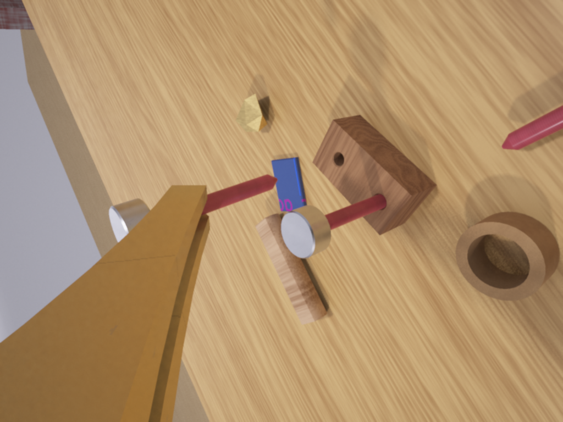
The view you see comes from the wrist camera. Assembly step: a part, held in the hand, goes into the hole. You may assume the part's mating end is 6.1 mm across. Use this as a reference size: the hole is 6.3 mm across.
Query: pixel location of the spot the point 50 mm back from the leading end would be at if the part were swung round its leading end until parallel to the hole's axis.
(148, 214)
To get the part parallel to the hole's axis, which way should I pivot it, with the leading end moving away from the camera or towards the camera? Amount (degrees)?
away, 1°
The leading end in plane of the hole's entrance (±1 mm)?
no
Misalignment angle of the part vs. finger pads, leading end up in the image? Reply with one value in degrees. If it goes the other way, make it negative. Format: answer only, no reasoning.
3
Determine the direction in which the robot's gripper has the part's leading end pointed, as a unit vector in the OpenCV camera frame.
[0.77, -0.33, 0.54]
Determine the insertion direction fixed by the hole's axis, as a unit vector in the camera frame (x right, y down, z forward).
[0.77, -0.27, 0.57]
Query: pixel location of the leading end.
(276, 179)
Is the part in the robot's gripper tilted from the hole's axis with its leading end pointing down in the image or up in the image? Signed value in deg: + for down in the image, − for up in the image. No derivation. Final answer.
-3
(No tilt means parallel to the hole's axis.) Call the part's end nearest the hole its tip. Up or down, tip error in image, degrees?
Up 3°
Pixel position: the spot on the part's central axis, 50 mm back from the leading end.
(150, 223)
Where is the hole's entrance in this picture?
(338, 159)
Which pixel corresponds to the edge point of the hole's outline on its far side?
(333, 160)
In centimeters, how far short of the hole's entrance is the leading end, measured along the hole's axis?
3.79 cm
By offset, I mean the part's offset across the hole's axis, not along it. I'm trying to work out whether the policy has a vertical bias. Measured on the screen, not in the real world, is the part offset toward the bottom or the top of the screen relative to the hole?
Bottom
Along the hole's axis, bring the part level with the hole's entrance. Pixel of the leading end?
(343, 160)
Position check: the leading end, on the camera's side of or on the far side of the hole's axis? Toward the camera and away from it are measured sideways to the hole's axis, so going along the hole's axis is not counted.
camera's side
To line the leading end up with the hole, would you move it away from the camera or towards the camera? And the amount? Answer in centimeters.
away, 0.28 cm
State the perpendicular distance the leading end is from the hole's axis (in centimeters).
0.31 cm
